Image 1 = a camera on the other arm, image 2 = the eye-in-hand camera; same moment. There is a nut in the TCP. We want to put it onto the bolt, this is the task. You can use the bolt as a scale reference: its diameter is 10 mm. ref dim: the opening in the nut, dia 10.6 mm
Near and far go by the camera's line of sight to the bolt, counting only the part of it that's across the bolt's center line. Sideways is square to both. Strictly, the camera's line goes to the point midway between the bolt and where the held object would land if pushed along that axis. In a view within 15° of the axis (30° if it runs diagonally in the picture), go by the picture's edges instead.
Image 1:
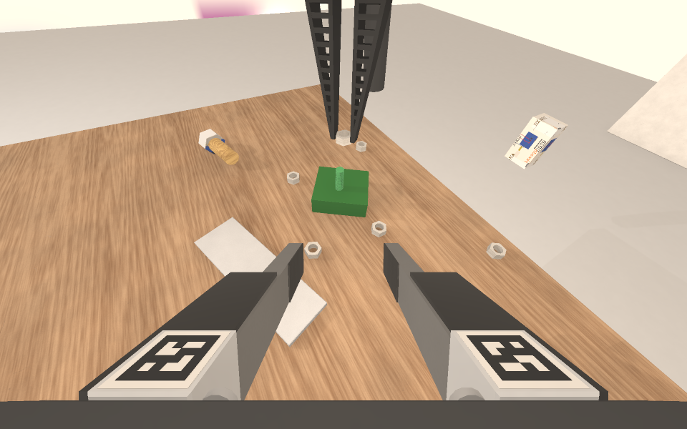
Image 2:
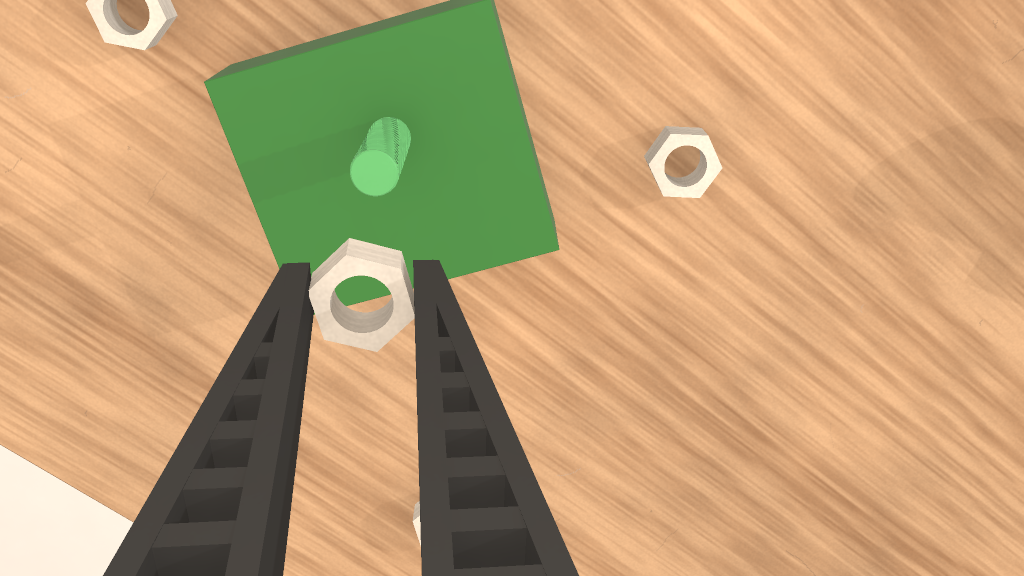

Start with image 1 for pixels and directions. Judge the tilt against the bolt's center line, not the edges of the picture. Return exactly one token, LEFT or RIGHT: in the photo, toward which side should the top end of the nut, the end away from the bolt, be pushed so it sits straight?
RIGHT
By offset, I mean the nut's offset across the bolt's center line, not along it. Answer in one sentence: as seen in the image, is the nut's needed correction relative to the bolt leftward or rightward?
Its needed correction is leftward.
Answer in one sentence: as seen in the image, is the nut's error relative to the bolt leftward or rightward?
Its error is rightward.
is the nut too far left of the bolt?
no
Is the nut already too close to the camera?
No
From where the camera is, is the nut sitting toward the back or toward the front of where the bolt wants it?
back
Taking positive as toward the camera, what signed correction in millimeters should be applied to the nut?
+11.9 mm
